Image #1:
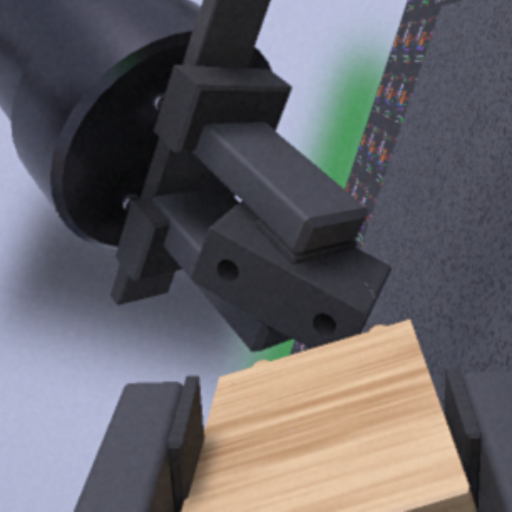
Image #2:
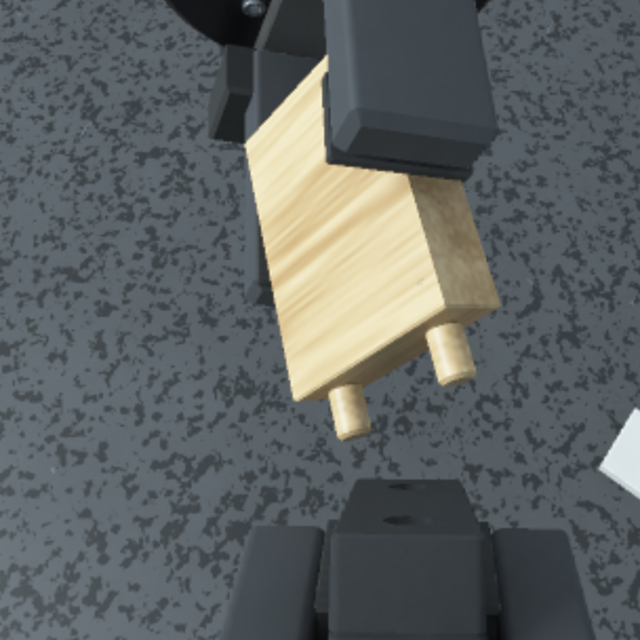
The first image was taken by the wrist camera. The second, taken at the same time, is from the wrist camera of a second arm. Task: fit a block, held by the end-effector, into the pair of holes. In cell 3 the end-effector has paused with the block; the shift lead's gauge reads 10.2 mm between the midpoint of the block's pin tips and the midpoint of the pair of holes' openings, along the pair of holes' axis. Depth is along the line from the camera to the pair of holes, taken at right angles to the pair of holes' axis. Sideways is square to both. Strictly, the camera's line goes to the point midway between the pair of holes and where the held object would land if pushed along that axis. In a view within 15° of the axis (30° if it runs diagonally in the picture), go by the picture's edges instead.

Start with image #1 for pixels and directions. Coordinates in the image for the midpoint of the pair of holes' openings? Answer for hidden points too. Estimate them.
(275, 296)

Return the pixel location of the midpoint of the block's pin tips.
(322, 353)

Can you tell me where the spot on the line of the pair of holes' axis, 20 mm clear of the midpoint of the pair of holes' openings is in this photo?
(237, 345)

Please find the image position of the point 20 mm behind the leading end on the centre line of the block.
(323, 404)

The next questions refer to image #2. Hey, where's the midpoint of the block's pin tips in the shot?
(403, 411)

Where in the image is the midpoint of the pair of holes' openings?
(408, 501)

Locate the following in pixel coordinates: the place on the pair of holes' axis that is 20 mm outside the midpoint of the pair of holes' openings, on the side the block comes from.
(409, 341)

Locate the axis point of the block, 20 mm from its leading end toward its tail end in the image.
(372, 286)

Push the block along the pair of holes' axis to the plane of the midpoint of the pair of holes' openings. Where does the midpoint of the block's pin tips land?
(403, 483)

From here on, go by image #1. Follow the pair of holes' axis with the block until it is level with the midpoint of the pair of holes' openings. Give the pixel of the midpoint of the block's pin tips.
(336, 328)

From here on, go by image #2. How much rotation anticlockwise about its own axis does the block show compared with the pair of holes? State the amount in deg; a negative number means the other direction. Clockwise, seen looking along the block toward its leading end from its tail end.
40

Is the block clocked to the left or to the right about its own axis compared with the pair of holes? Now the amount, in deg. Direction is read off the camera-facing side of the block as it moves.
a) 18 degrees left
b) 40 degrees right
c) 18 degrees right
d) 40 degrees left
b

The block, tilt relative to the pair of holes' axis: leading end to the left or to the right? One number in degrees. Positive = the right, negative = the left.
15

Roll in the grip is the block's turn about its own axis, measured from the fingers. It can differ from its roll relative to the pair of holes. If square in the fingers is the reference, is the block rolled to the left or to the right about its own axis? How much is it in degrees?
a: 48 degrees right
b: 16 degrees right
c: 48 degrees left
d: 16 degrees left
b

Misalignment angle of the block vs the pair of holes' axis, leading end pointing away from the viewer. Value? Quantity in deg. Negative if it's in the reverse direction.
-15

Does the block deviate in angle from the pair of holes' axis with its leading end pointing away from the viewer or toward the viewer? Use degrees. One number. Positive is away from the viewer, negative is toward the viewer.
-15

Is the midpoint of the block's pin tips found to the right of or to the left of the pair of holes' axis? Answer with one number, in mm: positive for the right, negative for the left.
-1

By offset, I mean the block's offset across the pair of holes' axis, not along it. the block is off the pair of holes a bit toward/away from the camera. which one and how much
away, 16 mm

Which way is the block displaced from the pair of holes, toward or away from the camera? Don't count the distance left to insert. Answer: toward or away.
away
